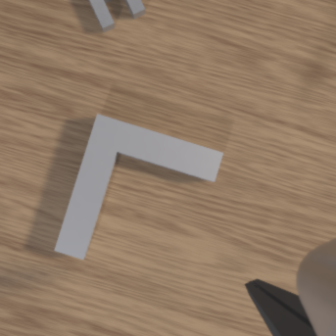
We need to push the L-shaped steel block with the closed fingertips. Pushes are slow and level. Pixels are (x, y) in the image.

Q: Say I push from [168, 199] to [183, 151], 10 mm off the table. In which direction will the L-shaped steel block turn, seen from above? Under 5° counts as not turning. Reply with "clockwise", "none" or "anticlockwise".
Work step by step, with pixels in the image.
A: In the image, it goes mostly up.
The center of mass is at [123, 172].
The push's line passes right of the center of mass.
Pushing up, right of the center of mass, turns it counterclockwise.
Answer: anticlockwise
